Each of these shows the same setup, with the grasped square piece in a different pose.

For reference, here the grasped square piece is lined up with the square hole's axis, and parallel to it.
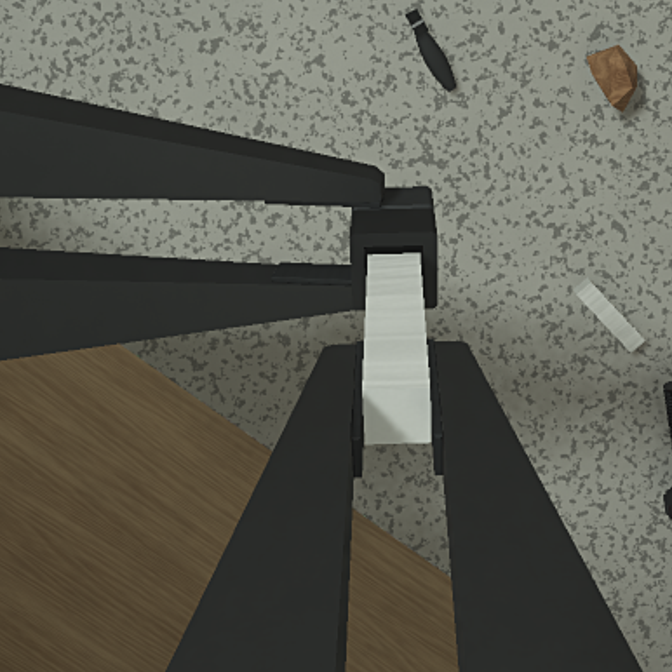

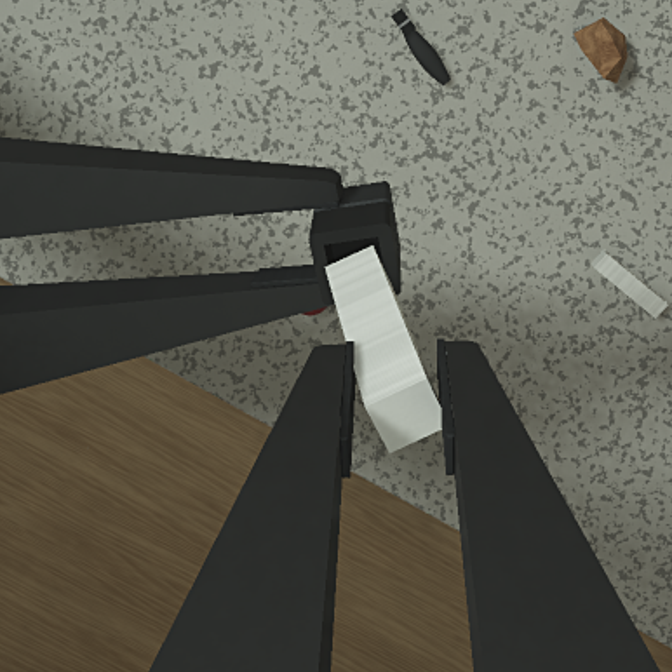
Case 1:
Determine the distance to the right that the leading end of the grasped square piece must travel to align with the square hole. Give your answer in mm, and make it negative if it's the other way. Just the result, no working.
-1
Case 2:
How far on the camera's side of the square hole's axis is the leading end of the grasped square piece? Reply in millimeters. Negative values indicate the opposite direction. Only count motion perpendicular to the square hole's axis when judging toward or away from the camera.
5
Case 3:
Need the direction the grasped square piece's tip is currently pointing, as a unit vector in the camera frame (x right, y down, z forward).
[-0.22, -0.41, 0.88]

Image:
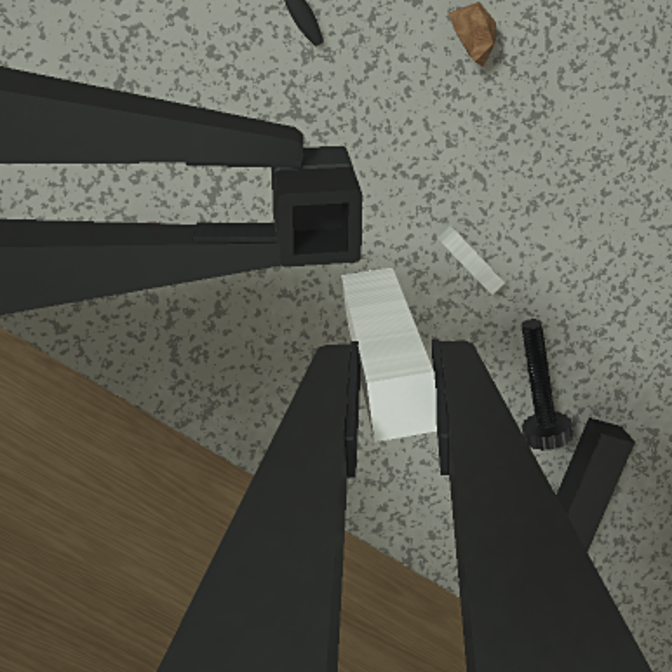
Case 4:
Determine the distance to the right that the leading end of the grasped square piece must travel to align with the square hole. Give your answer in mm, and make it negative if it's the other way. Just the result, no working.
-6
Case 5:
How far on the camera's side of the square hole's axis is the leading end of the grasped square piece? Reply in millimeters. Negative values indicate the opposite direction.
-8
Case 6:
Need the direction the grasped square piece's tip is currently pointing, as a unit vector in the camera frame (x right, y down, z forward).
[-0.16, -0.29, 0.94]

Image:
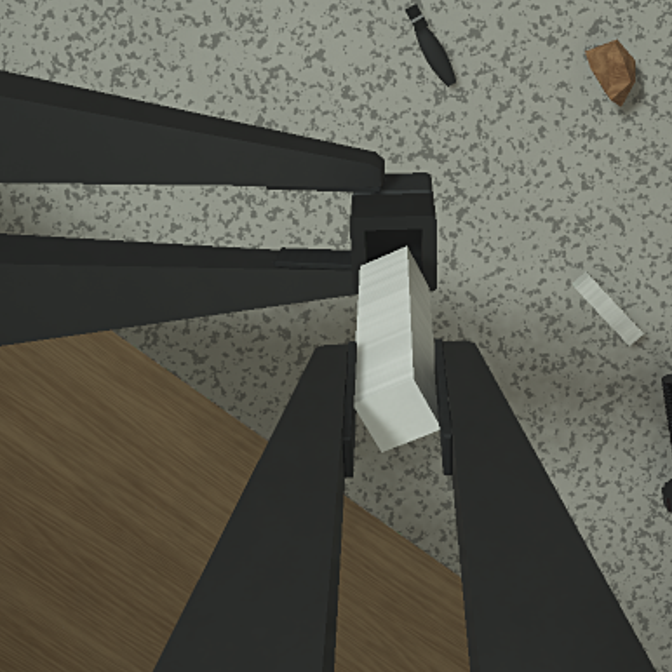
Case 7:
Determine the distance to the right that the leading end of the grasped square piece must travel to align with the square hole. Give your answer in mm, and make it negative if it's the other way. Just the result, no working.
0
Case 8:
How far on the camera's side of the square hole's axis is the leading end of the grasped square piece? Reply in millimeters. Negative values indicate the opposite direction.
-2
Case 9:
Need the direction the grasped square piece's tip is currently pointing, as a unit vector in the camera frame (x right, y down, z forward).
[-0.02, -0.41, 0.91]

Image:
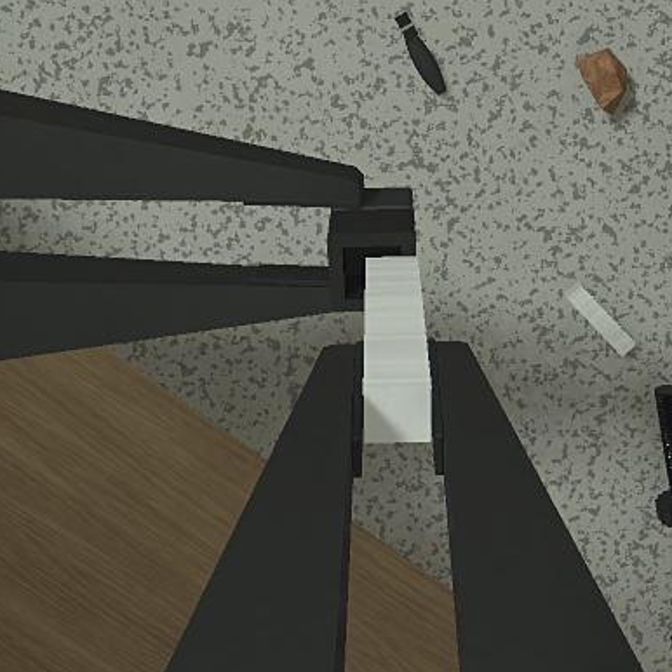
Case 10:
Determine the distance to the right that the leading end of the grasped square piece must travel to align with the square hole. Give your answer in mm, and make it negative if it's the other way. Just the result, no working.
-4
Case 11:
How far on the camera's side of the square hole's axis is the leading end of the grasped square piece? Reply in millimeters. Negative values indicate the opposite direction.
-1
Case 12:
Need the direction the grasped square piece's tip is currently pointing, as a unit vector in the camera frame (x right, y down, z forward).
[-0.04, -0.39, 0.92]

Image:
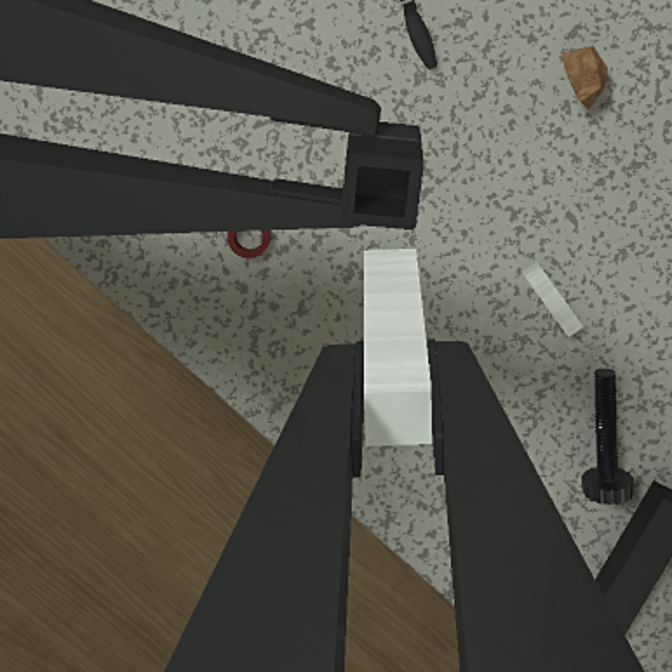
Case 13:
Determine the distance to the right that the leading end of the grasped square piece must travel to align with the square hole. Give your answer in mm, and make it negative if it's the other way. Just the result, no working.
-2
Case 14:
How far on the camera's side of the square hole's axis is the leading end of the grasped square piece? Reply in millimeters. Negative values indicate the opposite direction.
-4
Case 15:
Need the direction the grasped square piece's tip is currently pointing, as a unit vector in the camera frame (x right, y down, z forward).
[-0.05, -0.44, 0.90]

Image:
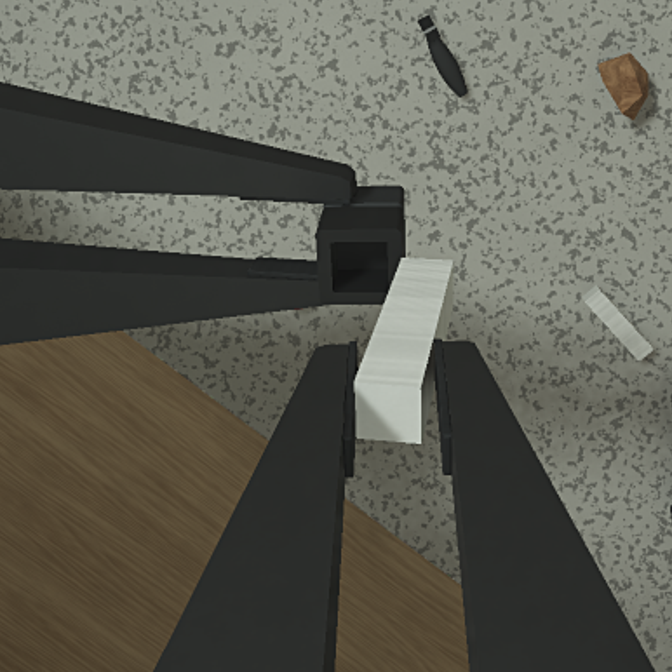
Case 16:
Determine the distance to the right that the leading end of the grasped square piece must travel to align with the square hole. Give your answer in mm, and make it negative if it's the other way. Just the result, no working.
-13
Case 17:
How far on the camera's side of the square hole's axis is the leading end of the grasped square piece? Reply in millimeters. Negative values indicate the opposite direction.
1
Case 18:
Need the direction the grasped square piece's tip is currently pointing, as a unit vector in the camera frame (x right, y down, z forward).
[0.16, -0.37, 0.91]

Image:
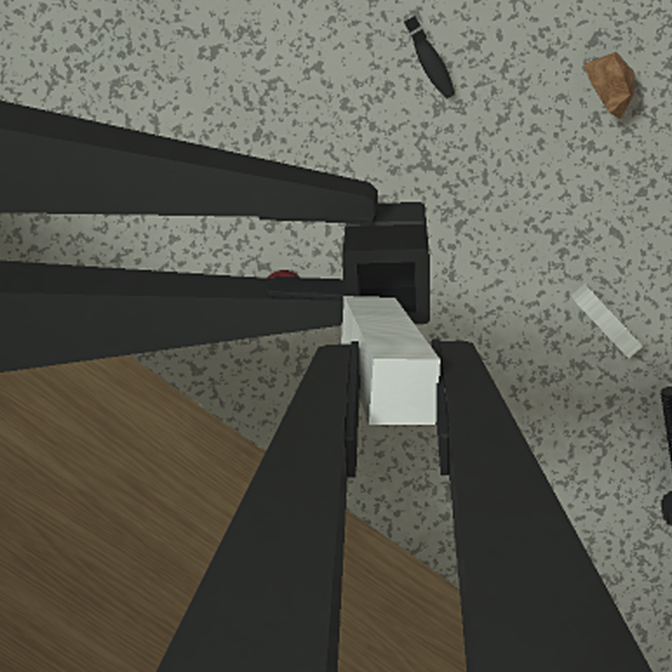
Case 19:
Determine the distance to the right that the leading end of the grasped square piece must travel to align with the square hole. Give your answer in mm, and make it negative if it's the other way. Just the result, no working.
4
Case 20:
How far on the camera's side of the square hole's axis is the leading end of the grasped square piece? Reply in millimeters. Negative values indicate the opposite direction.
-5
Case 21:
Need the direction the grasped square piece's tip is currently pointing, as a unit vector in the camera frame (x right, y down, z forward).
[-0.17, -0.11, 0.98]
